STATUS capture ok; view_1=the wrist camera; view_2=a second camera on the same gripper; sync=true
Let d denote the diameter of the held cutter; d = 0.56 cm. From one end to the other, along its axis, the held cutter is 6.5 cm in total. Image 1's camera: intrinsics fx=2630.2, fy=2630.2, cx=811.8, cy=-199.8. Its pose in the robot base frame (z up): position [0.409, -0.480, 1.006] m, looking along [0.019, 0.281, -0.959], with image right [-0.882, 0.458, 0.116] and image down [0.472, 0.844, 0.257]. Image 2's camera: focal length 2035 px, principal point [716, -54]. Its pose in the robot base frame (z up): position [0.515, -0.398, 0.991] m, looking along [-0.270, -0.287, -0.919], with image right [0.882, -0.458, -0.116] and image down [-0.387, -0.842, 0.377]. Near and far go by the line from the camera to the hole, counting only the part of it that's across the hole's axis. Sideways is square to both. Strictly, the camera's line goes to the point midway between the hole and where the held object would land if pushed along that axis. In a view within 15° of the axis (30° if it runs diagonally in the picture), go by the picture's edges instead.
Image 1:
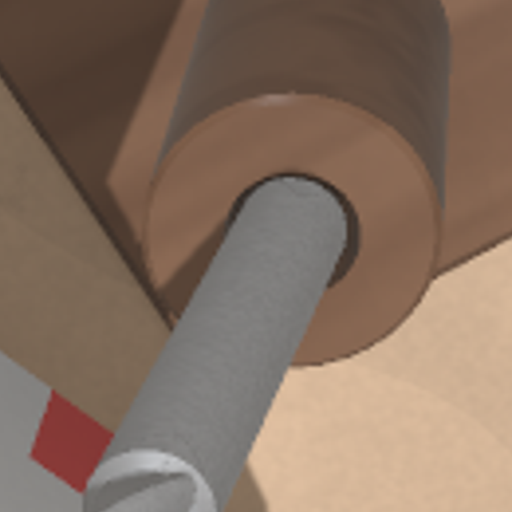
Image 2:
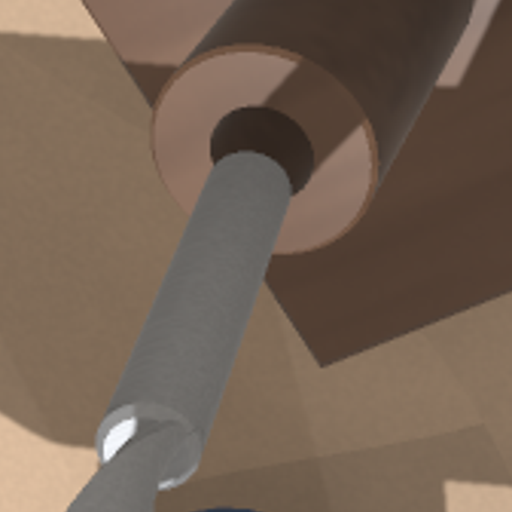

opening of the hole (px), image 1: [292, 235]
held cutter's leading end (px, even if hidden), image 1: [295, 223]
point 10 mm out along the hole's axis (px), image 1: [277, 320]
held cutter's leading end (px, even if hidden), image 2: [250, 185]
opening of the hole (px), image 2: [261, 154]
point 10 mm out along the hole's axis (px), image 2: [209, 230]
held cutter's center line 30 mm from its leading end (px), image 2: [141, 464]
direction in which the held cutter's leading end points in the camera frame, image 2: [-0.02, -0.38, 0.93]
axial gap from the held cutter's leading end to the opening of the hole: 1.7 mm
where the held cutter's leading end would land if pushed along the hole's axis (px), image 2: [258, 173]
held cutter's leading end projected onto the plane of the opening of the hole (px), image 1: [297, 210]
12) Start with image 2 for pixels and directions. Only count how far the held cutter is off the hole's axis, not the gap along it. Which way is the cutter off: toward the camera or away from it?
Away from the camera, 1.4 mm.
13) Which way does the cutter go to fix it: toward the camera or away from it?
Toward the camera, 1.4 mm.
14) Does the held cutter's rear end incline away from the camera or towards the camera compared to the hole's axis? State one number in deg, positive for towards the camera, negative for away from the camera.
5
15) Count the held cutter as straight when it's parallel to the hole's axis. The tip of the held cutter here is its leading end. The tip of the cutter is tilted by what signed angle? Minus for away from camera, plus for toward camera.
-5°
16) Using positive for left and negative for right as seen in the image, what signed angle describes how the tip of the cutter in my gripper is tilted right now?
6°
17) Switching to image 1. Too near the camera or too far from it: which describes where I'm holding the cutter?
Too near the camera.
